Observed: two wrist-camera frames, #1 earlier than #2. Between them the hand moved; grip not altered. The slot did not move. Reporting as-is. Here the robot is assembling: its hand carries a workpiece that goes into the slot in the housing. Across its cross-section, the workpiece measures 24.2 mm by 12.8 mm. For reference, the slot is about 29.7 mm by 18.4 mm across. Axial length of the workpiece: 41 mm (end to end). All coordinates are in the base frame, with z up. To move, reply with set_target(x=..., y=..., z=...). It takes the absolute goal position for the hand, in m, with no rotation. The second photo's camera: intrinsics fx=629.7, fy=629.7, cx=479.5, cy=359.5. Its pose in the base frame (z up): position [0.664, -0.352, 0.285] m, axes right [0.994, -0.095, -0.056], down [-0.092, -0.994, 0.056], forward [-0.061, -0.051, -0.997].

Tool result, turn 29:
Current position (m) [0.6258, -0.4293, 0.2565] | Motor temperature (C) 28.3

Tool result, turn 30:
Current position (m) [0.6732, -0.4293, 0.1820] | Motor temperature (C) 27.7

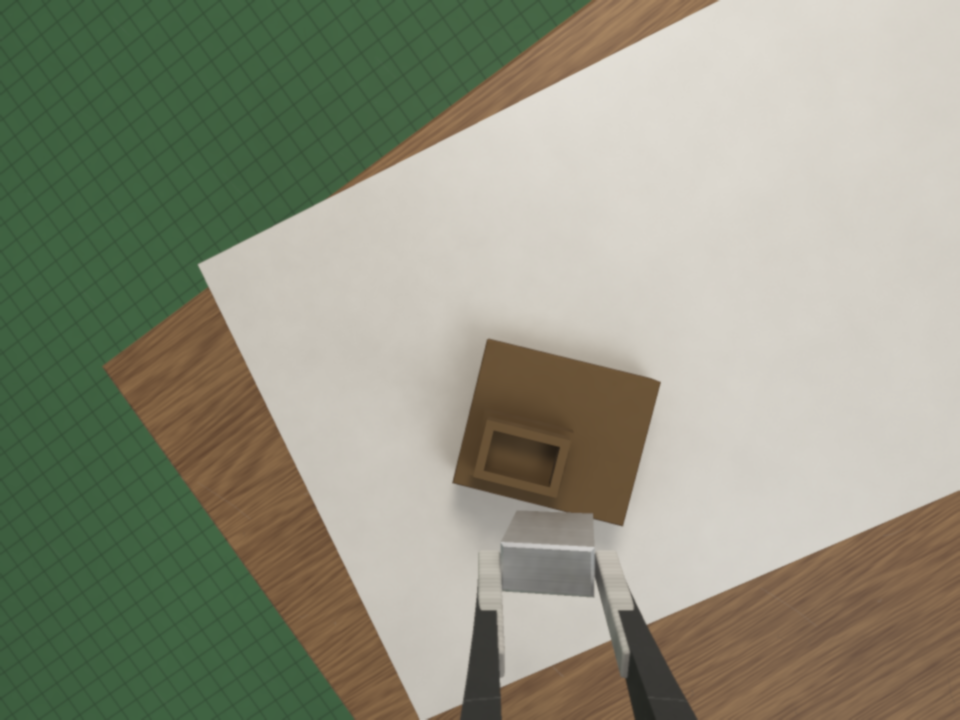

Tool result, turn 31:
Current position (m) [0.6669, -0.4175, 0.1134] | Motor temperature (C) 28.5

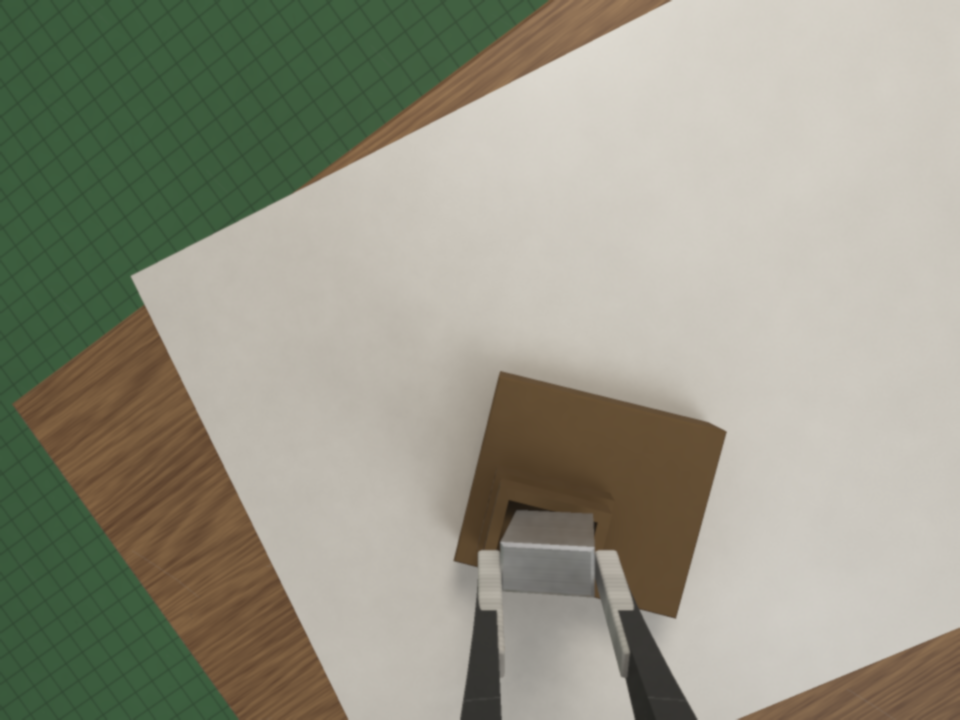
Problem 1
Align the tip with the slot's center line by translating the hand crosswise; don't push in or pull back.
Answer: set_target(x=0.6642, y=-0.4206, z=0.1134)

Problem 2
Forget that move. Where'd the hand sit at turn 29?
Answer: [0.6258, -0.4293, 0.2565]
